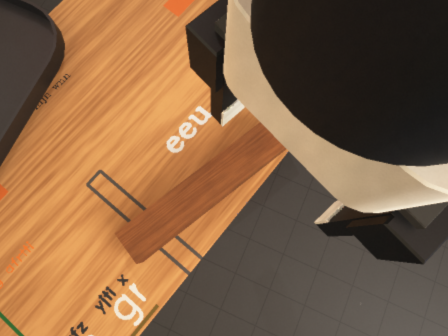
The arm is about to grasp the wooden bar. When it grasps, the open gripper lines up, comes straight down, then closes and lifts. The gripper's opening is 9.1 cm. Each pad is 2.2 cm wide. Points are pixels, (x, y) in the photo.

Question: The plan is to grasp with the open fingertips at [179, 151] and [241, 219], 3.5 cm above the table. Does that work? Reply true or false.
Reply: false
